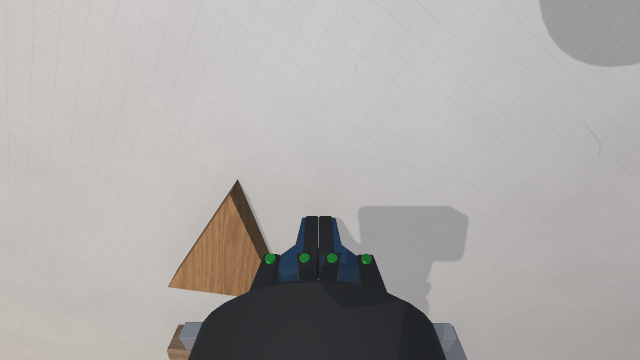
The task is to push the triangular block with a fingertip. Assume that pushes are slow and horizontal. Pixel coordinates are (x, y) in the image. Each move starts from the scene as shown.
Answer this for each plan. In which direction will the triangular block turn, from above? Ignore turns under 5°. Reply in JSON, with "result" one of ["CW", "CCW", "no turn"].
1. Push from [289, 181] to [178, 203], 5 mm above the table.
{"result": "CCW"}
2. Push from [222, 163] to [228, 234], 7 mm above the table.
{"result": "CW"}
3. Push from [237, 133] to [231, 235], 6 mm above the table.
{"result": "no turn"}
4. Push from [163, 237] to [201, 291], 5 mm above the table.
{"result": "CCW"}
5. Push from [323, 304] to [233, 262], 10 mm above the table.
{"result": "CW"}
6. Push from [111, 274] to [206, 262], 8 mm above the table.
{"result": "CCW"}
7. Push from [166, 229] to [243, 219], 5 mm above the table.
{"result": "CW"}
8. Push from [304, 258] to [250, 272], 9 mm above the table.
{"result": "CW"}
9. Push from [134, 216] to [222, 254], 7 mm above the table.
{"result": "no turn"}
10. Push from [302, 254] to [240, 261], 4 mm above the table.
{"result": "CW"}
